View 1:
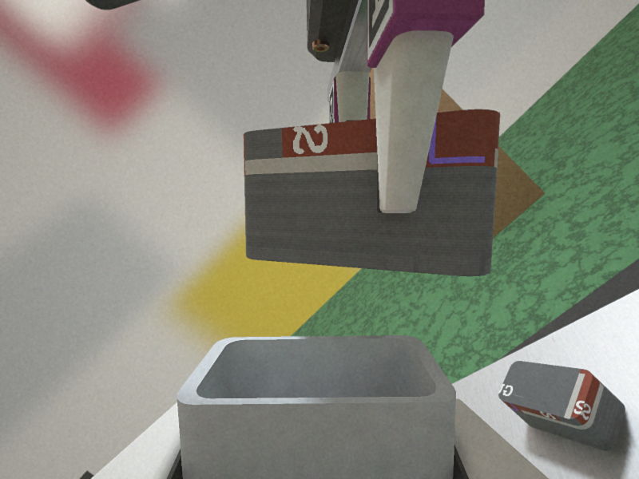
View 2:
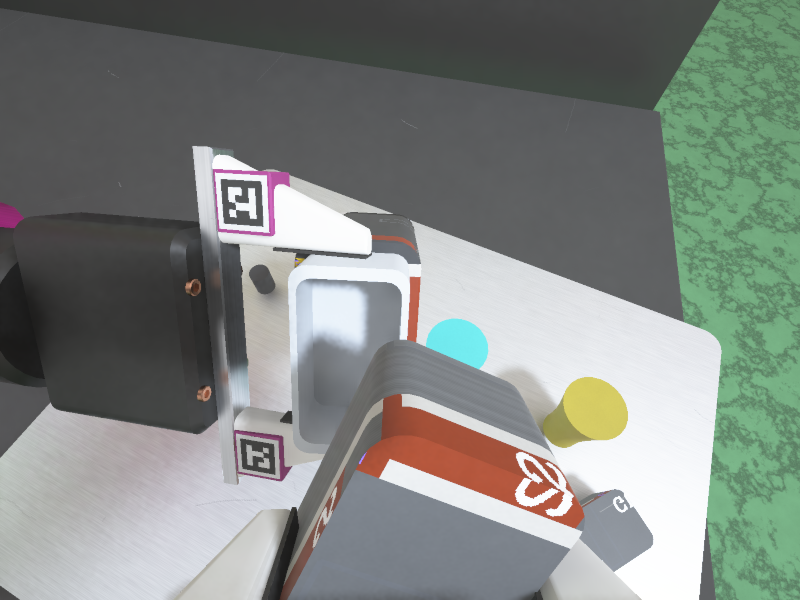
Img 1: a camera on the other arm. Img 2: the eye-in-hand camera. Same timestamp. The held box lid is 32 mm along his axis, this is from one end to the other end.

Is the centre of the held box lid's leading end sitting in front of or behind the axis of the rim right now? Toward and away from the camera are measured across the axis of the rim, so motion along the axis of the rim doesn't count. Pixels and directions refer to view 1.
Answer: Behind
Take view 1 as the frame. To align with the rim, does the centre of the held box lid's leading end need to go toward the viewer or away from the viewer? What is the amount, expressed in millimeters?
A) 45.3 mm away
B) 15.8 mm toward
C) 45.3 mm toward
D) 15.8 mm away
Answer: B
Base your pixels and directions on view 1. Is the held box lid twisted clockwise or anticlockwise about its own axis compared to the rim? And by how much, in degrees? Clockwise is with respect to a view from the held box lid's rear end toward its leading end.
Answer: Clockwise, 22°
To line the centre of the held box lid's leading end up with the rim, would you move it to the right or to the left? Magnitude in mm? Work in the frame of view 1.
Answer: Left, 12.3 mm
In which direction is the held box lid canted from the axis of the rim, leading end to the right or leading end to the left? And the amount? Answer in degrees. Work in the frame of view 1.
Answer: Left, 1°
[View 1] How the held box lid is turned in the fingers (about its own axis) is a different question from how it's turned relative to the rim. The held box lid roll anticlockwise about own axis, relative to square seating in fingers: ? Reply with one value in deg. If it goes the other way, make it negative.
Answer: -27
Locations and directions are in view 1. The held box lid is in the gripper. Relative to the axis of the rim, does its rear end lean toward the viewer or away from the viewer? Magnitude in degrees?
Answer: Away, 1°
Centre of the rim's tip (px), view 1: (317, 363)
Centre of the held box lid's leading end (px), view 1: (365, 256)
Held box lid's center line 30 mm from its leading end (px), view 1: (367, 143)
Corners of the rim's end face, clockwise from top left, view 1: (219, 337), (417, 335), (464, 402), (167, 404)
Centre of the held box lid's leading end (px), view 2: (401, 467)
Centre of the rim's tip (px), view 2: (348, 368)
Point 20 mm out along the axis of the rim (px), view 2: (336, 408)
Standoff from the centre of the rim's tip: 22.6 mm
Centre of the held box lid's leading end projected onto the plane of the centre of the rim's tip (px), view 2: (401, 413)
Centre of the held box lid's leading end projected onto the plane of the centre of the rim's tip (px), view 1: (365, 336)
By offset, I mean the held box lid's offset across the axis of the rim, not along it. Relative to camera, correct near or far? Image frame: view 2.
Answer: Near
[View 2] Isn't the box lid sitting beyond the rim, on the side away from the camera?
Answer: Yes
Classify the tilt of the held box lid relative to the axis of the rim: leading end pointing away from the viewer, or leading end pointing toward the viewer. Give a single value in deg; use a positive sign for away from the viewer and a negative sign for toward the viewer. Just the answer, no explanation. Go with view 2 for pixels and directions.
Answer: -1
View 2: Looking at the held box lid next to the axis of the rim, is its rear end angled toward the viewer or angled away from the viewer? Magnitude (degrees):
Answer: Away, 1°
